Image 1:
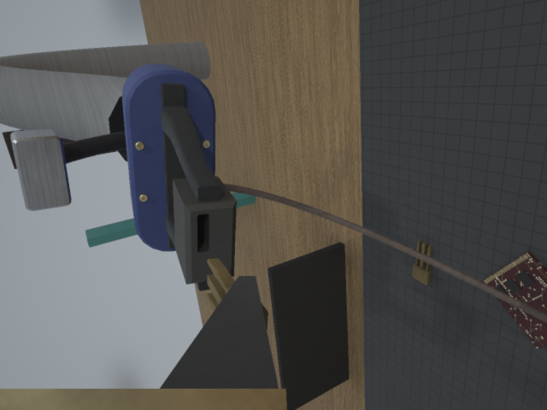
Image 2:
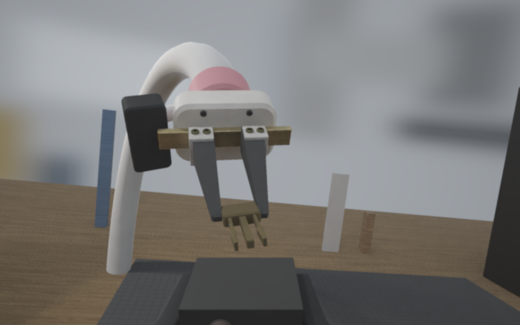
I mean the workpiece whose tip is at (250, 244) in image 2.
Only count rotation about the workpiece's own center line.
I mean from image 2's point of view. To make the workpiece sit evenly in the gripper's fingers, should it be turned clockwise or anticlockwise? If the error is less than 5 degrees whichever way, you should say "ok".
ok
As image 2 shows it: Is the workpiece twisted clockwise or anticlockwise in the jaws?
anticlockwise
